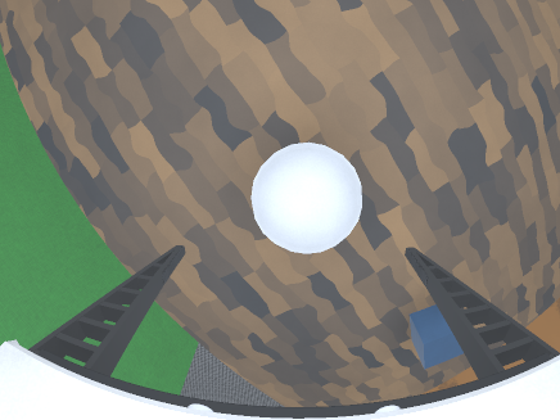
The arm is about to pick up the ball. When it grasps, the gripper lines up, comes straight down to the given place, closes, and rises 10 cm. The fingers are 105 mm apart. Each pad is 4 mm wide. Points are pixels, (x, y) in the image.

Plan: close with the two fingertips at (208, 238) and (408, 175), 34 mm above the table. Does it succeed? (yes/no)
yes
